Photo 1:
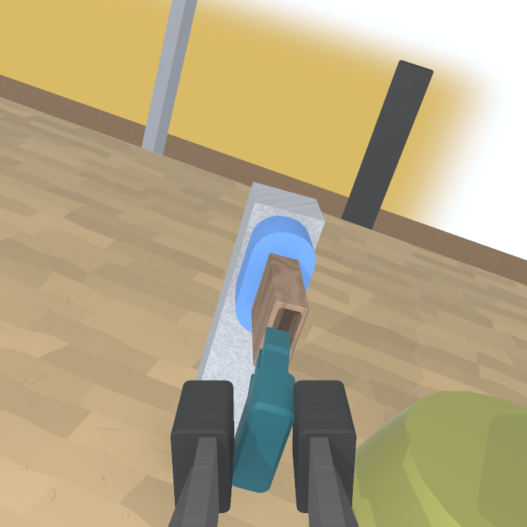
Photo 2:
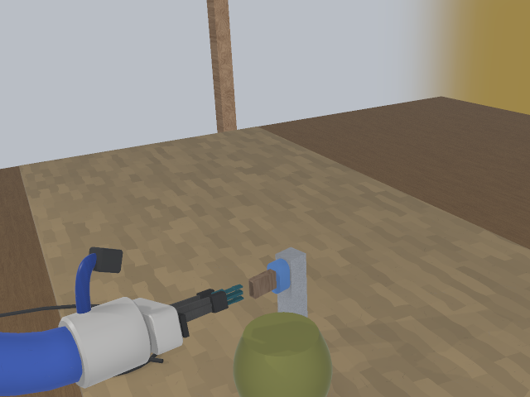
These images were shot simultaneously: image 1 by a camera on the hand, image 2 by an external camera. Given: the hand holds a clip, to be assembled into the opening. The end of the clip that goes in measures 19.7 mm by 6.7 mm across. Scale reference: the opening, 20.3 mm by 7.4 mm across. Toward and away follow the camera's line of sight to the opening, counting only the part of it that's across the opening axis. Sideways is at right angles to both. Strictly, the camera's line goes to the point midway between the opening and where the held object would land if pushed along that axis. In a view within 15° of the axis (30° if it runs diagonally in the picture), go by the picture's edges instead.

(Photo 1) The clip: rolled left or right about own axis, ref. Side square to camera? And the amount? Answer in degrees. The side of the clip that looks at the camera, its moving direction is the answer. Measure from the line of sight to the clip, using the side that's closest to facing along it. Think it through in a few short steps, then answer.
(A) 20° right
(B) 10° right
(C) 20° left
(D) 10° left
Across its tip, its midline runs from (258, 353) to (281, 359)
Square to the camera, that would run from (257, 355) to (281, 357)
So it's rolled about 10° right
Answer: B
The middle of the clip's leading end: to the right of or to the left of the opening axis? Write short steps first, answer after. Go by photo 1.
Tip at (269, 356), opening at (280, 338)
Gap along the axis ≈ 11.8 mm
Pushed straight in, it lands at (268, 334)
Its miss has a component of 12.4 px left
Scale that way ≈ 3.34 px/mm
Offset = 12.4 / 3.34 = 3.7 mm
Answer: Left
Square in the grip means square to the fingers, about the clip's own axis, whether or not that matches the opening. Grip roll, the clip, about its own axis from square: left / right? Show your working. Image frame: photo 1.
Across its tip, its midline runs from (258, 353) to (281, 359)
Square in the fingers, that would run from (257, 356) to (281, 356)
So it's rolled about 15° right
Answer: Right
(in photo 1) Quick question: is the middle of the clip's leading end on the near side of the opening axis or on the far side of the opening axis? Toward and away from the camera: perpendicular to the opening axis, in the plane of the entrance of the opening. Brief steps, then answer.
Photo 1: tip at (269, 356), opening at (280, 338)
Photo 2: tip at (241, 291), opening at (251, 289)
Let g be the gap along the axis, d the offset away from photo 1's camera, and s the offset to the right in photo 1
s ≈ -3.7 mm
In photo 1 it looks 4.5 mm out along the axis: 0.52 g + 0.85 d + 0.02 s = 4.5
In photo 2 it looks 11.6 mm out along the axis: 0.84 g + 0.14 d - 0.53 s = 11.6
Solving: g = 11.8 mm, d = -1.8 mm
Answer: Near side
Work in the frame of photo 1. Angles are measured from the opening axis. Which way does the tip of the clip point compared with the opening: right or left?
Right
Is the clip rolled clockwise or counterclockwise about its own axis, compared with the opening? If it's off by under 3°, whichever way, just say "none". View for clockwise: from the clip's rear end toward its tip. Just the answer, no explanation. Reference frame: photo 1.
none
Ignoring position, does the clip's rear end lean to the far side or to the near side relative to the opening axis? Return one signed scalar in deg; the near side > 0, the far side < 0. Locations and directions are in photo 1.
3
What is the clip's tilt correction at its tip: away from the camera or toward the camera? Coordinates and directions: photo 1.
The tip needs 3° toward the camera.
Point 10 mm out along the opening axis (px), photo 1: (283, 357)
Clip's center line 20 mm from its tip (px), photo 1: (265, 398)
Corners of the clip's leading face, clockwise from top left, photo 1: (266, 326), (290, 332), (272, 385), (250, 379)
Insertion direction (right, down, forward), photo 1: [-0.04, -0.41, 0.91]
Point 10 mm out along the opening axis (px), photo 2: (245, 292)
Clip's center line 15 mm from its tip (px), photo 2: (231, 295)
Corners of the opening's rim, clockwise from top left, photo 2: (248, 280), (253, 282), (253, 297), (249, 295)
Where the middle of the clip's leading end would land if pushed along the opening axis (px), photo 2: (249, 287)
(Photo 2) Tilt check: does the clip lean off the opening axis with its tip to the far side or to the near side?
Near side
